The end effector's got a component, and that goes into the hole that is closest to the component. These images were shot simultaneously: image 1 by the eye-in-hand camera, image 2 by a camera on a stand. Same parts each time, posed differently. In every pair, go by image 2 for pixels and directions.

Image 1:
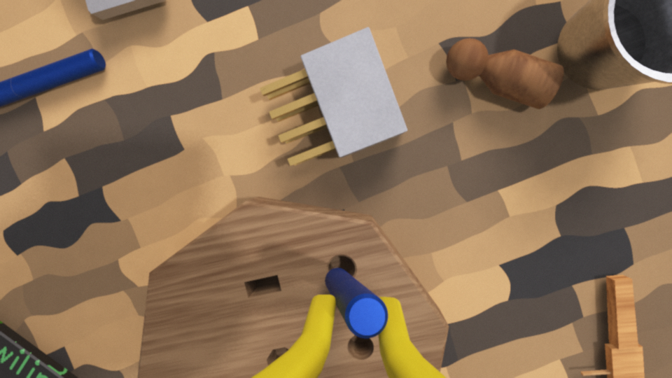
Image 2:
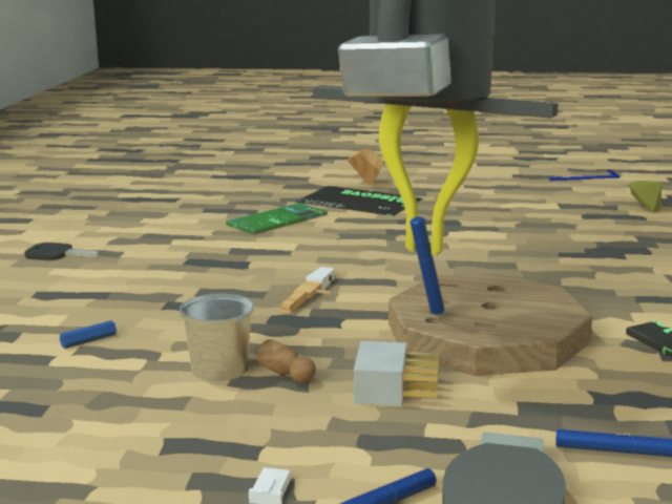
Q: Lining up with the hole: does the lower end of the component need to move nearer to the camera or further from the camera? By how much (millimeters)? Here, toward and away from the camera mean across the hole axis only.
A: 1.6 mm nearer
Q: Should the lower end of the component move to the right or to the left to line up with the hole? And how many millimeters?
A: 2.0 mm left
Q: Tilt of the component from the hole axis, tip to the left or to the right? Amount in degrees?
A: 13 deg right
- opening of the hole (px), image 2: (433, 320)
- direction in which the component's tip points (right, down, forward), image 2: [0.24, 0.89, 0.40]

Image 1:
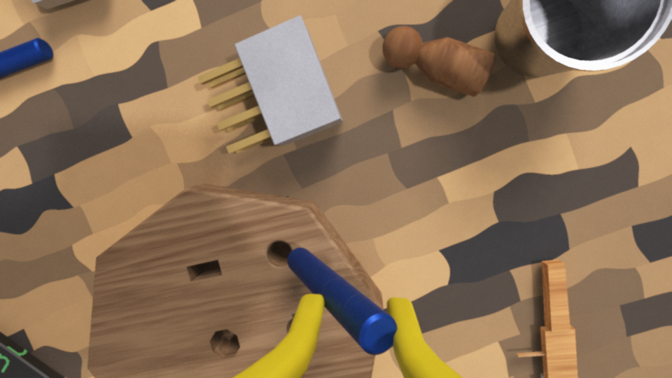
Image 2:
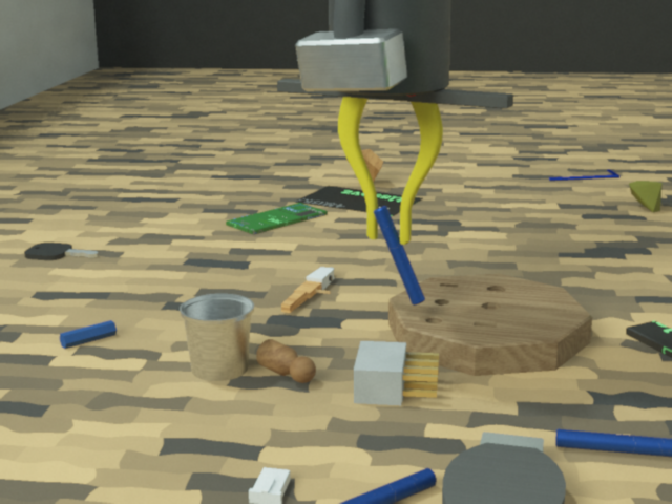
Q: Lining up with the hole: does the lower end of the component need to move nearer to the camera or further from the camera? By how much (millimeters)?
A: 2.2 mm nearer
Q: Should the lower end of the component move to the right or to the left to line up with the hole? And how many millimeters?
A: 7.7 mm right
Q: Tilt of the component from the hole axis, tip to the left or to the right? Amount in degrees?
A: 23 deg right
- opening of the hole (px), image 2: (433, 320)
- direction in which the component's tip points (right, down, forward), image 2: [0.39, 0.91, 0.11]

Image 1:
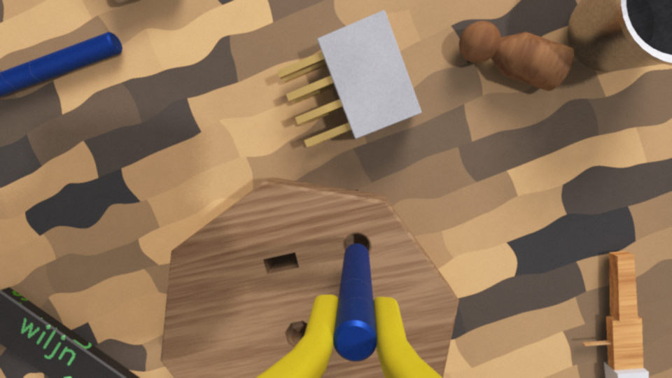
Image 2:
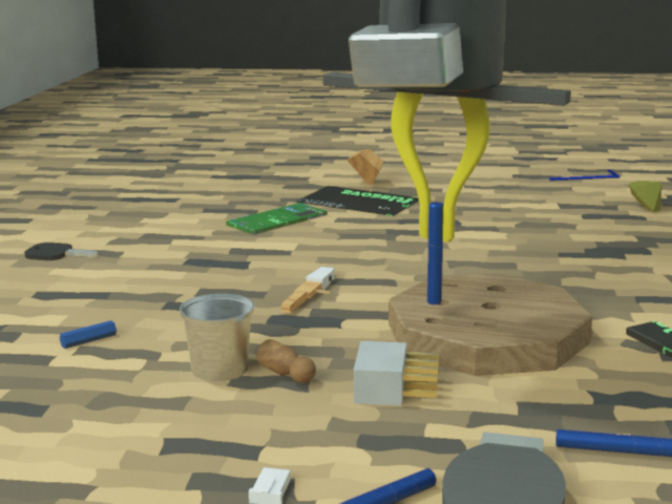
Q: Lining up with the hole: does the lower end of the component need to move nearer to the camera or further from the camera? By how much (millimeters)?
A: 0.0 mm
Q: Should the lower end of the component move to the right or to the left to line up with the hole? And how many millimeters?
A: 0.0 mm
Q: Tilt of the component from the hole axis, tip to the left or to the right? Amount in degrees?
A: 0 deg
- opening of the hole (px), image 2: (433, 320)
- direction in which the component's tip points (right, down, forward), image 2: [0.01, 0.95, 0.32]

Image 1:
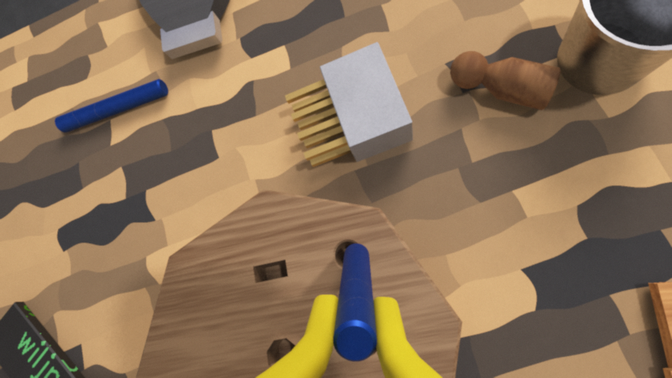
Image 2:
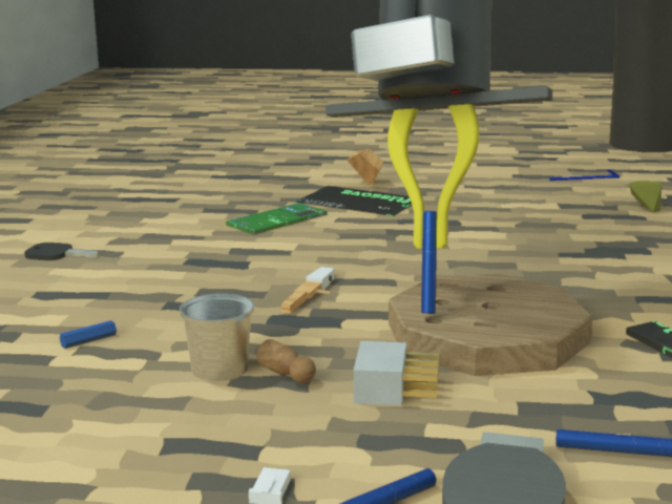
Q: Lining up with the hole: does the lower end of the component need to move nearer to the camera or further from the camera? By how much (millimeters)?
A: 1.3 mm nearer
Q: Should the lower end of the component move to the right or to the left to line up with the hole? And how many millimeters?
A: 2.9 mm right
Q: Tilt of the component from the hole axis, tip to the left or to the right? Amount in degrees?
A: 0 deg
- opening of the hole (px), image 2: (433, 320)
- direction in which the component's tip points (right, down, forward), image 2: [-0.03, 1.00, -0.05]
